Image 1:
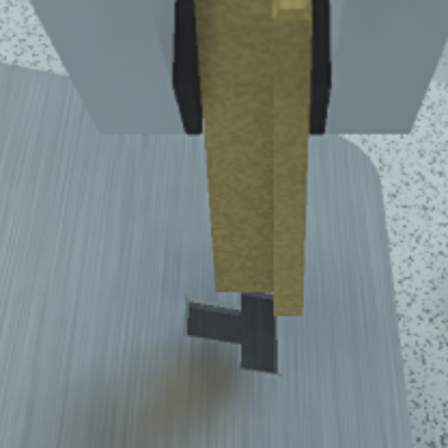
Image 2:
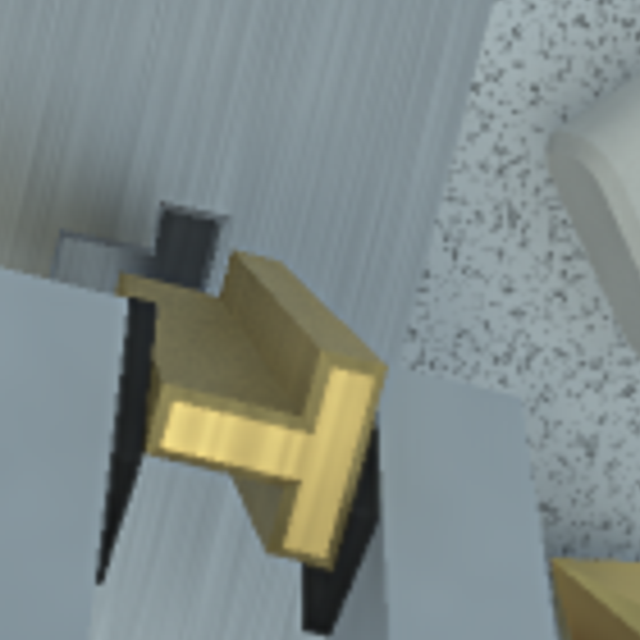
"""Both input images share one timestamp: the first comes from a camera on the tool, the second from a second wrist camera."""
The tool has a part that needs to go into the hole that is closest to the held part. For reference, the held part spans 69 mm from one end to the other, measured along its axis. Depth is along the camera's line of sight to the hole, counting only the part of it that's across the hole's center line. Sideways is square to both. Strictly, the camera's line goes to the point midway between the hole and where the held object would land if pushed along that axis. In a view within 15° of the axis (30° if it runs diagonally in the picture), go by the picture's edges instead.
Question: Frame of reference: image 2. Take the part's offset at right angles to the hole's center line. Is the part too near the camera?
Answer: No

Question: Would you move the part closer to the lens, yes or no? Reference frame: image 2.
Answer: Yes

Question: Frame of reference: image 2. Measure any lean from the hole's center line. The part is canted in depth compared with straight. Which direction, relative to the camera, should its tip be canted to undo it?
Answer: Toward the camera

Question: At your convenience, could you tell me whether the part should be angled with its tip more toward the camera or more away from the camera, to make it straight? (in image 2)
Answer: Toward

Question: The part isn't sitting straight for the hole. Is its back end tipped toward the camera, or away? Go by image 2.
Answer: Toward
